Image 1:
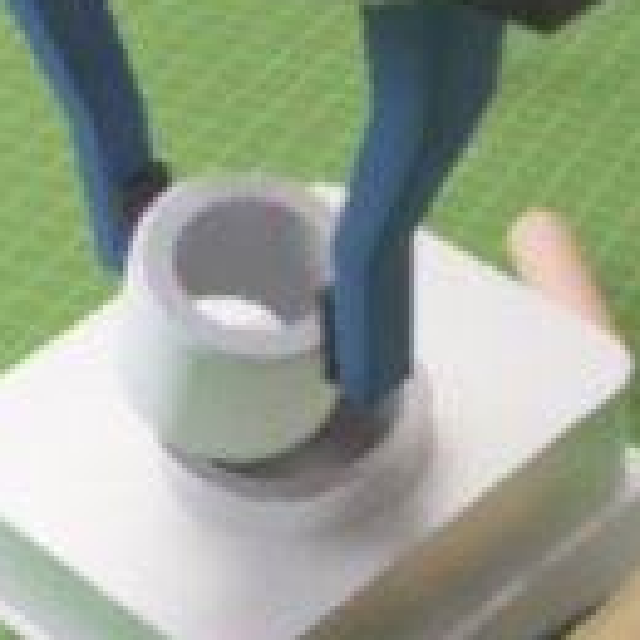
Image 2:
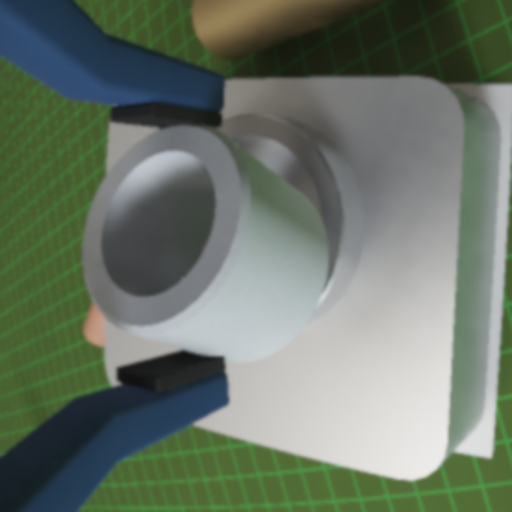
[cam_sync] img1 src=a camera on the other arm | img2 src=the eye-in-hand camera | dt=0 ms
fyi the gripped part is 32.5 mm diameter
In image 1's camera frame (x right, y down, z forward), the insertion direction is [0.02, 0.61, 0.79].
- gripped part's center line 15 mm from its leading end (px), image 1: (242, 302)
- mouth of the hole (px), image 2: (246, 225)
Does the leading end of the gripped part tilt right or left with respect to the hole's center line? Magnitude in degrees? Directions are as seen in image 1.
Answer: 13° left
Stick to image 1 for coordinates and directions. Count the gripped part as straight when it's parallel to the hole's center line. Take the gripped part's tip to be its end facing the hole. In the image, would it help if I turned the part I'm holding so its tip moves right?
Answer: Yes
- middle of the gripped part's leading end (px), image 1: (226, 362)
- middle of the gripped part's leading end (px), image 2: (245, 268)
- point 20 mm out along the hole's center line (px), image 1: (279, 294)
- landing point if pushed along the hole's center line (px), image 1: (231, 400)
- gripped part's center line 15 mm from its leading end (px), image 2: (193, 242)
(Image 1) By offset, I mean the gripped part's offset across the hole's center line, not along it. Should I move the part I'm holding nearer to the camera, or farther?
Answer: I should move it nearer.
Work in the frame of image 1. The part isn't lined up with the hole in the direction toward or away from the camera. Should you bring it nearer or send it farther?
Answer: Nearer
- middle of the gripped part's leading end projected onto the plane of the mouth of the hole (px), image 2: (269, 265)
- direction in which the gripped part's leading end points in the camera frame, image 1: [-0.25, 0.39, 0.89]
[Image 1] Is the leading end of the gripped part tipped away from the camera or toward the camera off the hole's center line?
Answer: away
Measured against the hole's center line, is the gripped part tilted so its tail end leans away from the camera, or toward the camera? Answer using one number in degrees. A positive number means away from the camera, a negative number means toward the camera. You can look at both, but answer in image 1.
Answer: -16
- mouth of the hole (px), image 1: (291, 401)
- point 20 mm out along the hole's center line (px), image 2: (173, 229)
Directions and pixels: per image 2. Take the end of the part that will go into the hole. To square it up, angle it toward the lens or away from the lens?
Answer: Toward the lens
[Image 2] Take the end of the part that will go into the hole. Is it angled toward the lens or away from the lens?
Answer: Away from the lens
